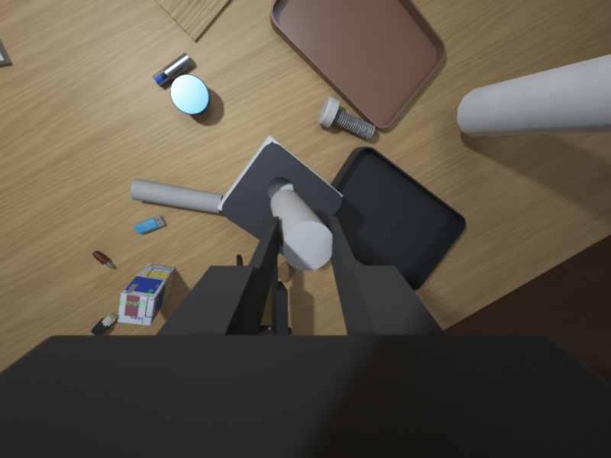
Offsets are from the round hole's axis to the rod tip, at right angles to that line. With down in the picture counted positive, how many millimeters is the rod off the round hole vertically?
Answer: 2.7 mm
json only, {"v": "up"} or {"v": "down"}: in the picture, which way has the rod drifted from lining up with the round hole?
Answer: {"v": "down"}
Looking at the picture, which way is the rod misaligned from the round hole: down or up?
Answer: Down
